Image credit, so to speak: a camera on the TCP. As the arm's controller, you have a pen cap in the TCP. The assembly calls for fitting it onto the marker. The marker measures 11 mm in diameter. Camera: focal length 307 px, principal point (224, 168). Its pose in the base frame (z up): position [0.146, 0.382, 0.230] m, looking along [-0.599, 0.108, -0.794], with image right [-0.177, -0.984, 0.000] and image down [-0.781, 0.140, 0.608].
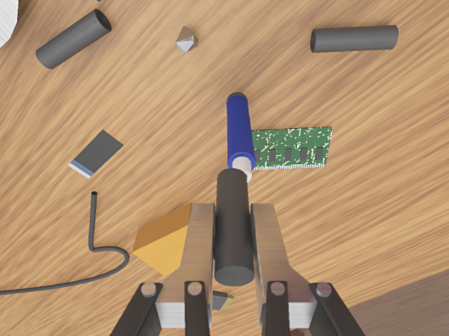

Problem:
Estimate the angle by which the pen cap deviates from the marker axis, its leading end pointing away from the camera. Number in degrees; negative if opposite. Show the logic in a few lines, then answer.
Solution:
Leading end at (231, 178)
50 mm back along its center line: (234, 266)
If it were straight, that would be at (234, 260)
The difference has a component of 6.0 px further from the camera
At about 1.54 px/mm, that's 6.0 / 1.54 = 3.9 mm
Its rear end leans asin(3.9 / 50) = 4° that way, so its leading end points nearer to the camera
So: -4
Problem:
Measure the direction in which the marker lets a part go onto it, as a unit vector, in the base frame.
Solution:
[0.00, 0.00, -1.00]
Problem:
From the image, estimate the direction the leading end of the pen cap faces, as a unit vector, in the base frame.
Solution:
[0.08, -0.01, -1.00]
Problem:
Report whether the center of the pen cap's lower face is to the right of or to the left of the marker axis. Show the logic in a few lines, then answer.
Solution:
Leading end at (231, 178), marker at (243, 186)
Gap along the axis ≈ 3.1 mm
Pushed straight on, it lands at (231, 175)
Its miss has a component of 10.9 px to the left
Scale that way ≈ 1.88 px/mm
Offset = 10.9 / 1.88 = 5.8 mm
So: left
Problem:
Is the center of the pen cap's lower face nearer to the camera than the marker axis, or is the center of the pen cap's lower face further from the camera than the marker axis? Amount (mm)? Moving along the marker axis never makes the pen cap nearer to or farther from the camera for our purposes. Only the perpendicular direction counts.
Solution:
8.1 mm nearer
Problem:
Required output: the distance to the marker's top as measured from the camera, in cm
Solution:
16.6 cm
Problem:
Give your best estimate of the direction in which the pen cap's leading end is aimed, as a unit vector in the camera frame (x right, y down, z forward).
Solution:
[0.00, -0.67, 0.74]
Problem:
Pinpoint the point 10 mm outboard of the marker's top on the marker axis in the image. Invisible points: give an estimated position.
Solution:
(244, 198)
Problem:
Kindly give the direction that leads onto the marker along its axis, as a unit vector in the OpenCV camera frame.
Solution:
[0.00, -0.61, 0.79]
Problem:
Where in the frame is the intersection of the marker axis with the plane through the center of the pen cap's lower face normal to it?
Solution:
(243, 189)
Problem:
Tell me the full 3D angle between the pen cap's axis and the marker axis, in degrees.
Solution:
4
